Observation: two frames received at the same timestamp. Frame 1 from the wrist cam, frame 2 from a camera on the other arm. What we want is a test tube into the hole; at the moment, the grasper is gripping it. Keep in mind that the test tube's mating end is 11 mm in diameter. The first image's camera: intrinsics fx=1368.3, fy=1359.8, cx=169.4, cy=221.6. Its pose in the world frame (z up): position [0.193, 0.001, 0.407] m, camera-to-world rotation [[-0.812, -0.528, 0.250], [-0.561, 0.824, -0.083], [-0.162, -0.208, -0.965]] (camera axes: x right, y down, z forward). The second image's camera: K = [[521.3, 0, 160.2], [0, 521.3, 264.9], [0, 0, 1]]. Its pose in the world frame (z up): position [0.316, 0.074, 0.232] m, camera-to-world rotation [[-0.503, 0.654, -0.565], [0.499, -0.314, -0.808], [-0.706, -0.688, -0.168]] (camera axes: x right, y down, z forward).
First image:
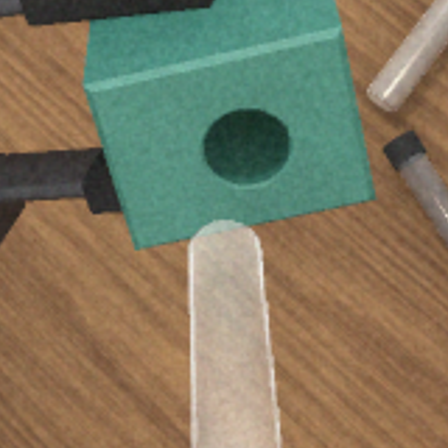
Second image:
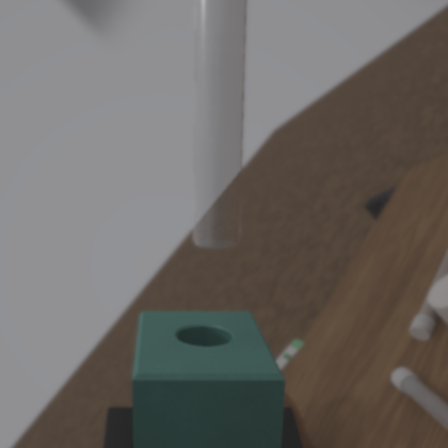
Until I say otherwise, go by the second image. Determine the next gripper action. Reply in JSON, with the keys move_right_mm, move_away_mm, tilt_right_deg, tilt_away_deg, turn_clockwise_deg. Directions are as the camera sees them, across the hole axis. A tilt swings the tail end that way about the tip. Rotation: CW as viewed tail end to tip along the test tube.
{"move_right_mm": -2.5, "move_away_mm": 5.0, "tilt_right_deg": 1, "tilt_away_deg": 0, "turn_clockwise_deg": 0}
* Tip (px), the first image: (224, 247)
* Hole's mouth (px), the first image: (247, 149)
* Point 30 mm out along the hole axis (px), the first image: (257, 247)
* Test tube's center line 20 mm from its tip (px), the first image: (229, 324)
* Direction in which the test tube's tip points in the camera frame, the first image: [0.00, -0.52, 0.85]
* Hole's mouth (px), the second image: (204, 334)
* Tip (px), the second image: (216, 243)
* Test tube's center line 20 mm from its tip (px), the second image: (218, 158)
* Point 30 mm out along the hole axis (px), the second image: (207, 220)
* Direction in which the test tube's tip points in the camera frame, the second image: [0.01, 0.97, 0.25]
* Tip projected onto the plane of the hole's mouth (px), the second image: (213, 342)
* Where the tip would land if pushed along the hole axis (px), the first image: (219, 165)
